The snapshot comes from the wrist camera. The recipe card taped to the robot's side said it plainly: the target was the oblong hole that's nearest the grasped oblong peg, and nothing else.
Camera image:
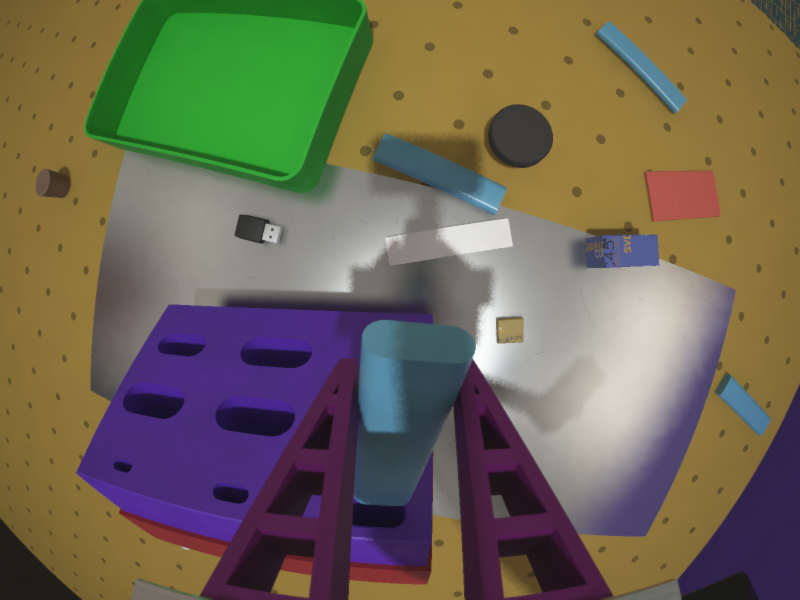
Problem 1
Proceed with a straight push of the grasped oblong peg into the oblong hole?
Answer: No. Swing the grasped oblong peg's tail end 6° left and 5° away from the camera, pivoting on its tip. Roll it 3° clockwise, as seen from its tail end. Move the grasped oblong peg 4.0 mm left and 2.6 mm toward the camera. Then guide it straight in.
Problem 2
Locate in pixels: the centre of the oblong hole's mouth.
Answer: (374,511)
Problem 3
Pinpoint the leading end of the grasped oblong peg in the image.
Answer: (382,493)
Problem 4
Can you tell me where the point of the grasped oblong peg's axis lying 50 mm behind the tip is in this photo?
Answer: (396,437)
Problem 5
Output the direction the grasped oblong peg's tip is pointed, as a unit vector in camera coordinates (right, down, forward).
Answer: [-0.13, 0.72, 0.69]
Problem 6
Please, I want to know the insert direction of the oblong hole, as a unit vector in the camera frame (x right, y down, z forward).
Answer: [0.00, 0.76, 0.65]
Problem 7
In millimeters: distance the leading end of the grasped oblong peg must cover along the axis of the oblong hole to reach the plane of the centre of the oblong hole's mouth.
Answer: 12.0 mm
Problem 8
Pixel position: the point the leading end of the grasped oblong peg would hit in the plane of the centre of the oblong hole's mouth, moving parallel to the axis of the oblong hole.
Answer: (383,504)
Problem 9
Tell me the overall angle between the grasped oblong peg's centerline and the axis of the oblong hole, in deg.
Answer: 8°
